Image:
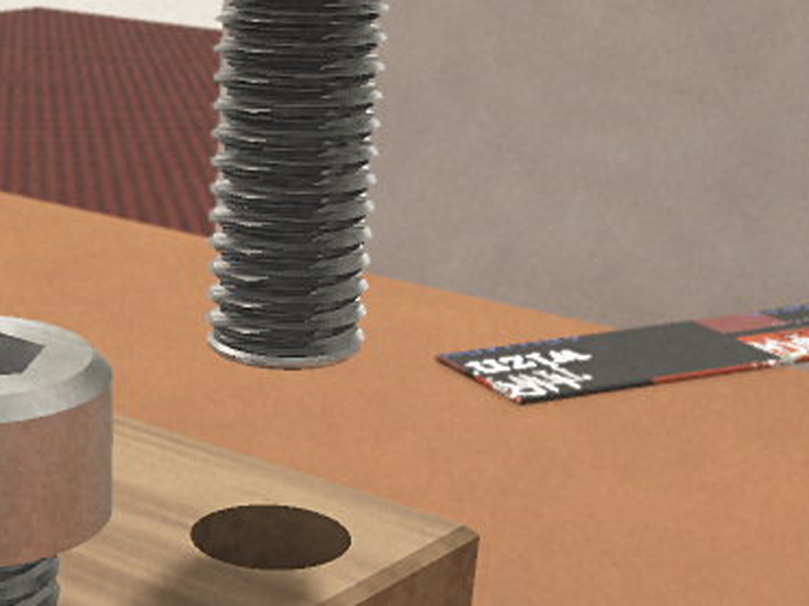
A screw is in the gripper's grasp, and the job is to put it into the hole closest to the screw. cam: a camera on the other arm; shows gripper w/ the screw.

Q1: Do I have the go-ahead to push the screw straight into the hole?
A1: Yes. It's lined up and straight, so slide it straight in.

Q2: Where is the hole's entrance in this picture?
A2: (270, 536)

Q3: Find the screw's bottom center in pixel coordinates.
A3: (283, 347)

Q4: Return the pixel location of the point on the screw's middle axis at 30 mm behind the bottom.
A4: (296, 98)

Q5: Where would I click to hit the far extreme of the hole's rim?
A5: (272, 504)

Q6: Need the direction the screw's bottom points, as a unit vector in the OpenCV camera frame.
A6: [-0.01, 0.88, 0.47]

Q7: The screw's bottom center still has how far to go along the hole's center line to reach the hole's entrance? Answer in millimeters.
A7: 26 mm

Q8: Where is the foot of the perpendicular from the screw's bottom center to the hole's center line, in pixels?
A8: (280, 346)

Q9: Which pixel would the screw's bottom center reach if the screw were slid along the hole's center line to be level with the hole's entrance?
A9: (273, 536)
